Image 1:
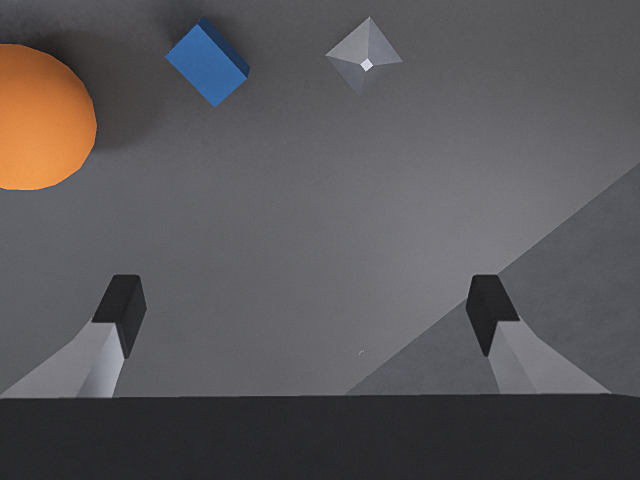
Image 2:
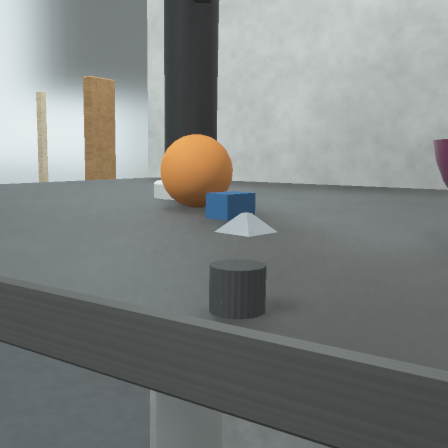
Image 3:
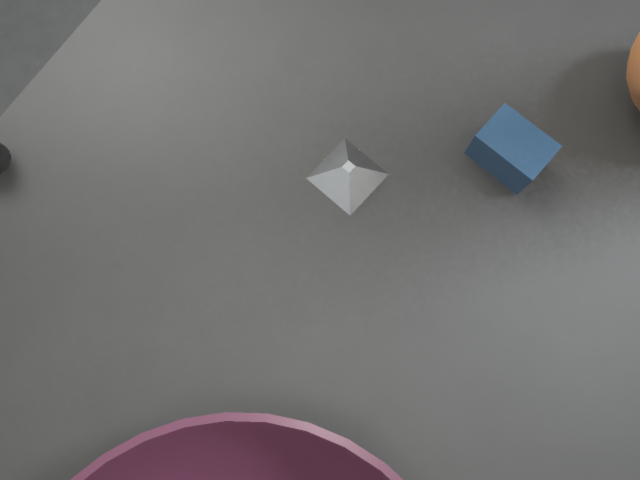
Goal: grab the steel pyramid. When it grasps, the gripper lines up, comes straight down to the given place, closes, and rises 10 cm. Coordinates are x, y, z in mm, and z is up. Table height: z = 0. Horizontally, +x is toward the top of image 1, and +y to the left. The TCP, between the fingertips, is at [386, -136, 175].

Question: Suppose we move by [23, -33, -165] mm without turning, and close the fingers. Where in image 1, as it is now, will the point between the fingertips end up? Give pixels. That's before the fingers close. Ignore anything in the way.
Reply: [365, 67]

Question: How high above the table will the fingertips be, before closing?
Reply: 10 mm

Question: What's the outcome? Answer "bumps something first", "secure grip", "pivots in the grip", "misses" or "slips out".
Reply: slips out

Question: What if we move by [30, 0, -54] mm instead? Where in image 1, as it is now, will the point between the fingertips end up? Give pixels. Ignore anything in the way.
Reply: [305, 134]

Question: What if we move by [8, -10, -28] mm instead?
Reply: [335, 221]

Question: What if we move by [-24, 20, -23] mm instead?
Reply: [255, 305]

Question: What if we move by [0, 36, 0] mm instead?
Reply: [191, 294]

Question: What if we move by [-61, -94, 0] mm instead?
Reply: [560, 413]

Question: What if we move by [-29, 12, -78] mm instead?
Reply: [280, 235]

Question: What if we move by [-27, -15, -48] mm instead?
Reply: [344, 268]

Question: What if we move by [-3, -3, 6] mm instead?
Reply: [317, 313]
